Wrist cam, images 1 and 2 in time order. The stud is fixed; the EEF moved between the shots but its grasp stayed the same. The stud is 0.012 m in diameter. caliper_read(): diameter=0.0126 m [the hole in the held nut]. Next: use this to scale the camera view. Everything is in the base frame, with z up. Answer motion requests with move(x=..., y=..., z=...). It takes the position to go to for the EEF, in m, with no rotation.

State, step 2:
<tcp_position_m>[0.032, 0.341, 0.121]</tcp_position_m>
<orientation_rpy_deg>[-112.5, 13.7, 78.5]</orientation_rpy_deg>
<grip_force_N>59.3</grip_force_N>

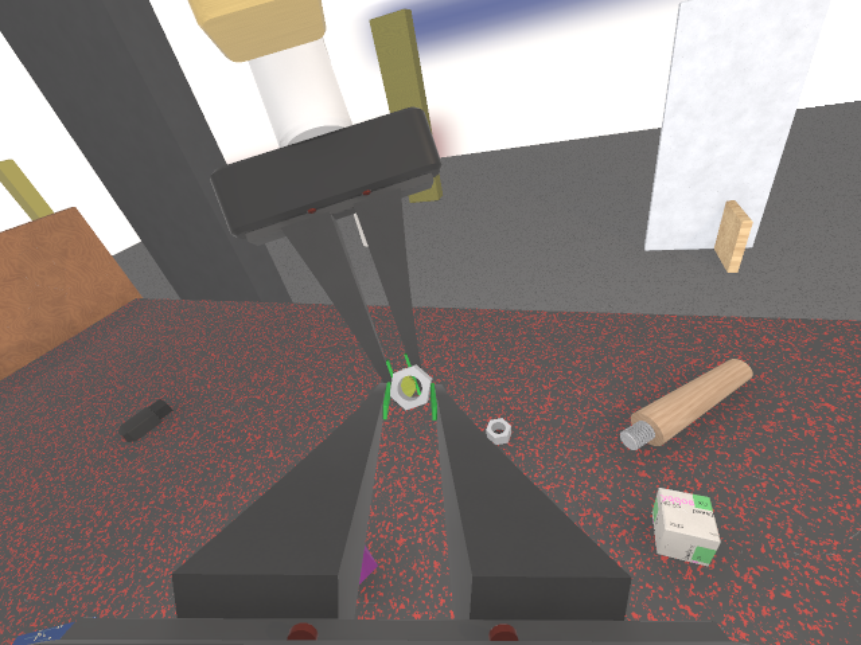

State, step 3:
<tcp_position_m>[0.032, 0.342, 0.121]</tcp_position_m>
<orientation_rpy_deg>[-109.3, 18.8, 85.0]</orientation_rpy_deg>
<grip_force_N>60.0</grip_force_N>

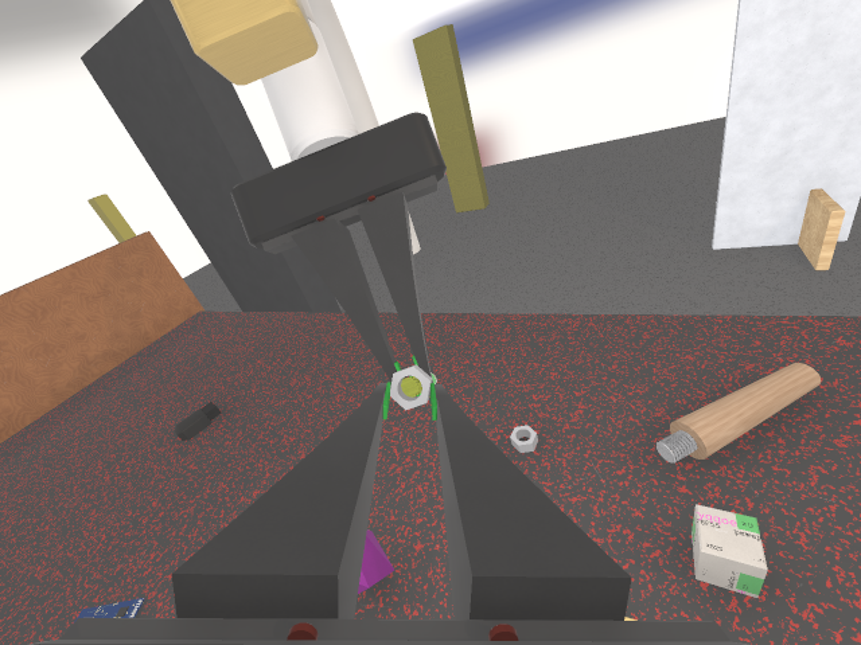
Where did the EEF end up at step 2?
[0.032, 0.341, 0.121]

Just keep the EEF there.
move(x=0.032, y=0.342, z=0.121)
